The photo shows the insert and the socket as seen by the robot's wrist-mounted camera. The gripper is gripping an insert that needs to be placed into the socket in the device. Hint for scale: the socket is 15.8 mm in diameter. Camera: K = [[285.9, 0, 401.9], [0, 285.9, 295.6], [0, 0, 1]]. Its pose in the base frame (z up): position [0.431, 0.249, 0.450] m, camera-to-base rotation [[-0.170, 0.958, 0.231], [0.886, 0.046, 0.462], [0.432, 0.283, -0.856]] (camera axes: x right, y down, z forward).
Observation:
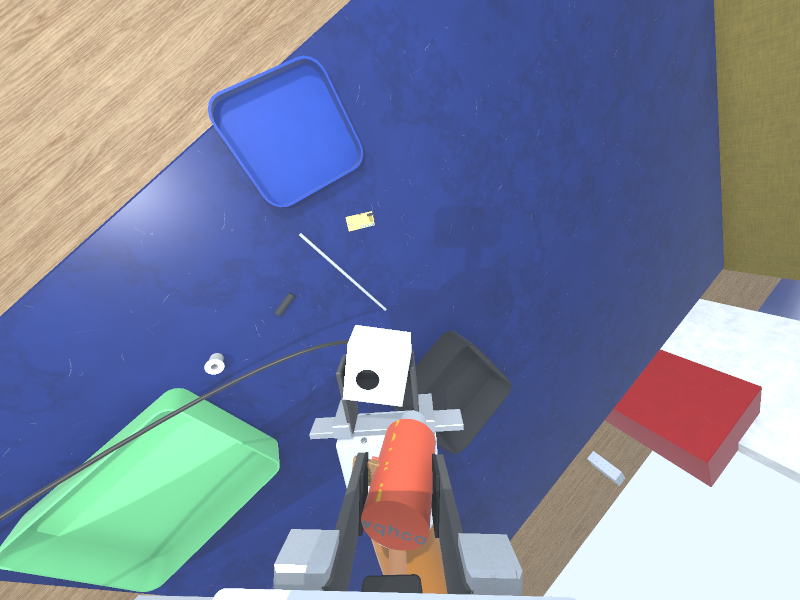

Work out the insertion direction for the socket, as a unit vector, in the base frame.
[-0.08, 0.43, -0.90]
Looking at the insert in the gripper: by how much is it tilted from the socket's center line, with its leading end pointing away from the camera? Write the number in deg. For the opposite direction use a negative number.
-1
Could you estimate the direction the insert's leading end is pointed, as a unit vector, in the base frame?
[-0.11, 0.57, -0.82]
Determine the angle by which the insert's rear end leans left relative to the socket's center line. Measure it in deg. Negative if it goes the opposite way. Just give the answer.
9
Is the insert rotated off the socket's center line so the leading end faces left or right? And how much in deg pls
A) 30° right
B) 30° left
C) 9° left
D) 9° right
D
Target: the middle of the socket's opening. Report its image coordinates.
(367, 379)
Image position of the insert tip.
(413, 420)
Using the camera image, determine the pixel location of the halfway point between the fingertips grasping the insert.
(399, 479)
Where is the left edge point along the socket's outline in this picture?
(355, 378)
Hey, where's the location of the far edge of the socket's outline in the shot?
(366, 389)
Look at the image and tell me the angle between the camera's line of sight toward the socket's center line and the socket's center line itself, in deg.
35
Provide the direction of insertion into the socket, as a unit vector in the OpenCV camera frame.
[0.01, -0.31, 0.95]
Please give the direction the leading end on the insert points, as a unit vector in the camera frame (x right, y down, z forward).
[0.17, -0.31, 0.94]
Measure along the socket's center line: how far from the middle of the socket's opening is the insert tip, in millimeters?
35.1 mm
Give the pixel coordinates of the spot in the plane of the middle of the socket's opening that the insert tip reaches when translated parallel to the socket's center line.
(412, 382)
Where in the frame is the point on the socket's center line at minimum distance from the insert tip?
(359, 417)
